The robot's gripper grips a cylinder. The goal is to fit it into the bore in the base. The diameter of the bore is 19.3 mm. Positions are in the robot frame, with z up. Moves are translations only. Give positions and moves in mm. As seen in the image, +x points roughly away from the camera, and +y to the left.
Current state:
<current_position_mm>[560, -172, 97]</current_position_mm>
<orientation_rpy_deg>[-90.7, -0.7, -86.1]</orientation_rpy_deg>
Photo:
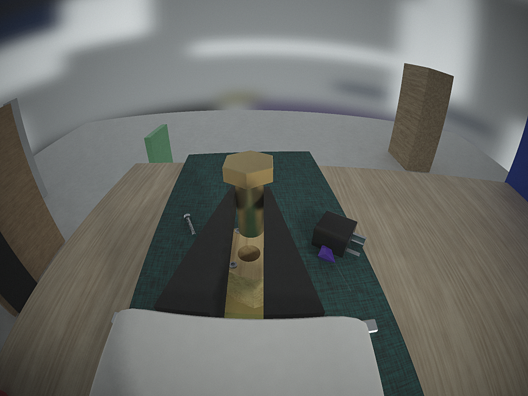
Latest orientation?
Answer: [-90.7, -0.7, -86.1]

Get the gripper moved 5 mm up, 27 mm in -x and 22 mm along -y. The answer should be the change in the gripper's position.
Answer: [-27, -22, 5]
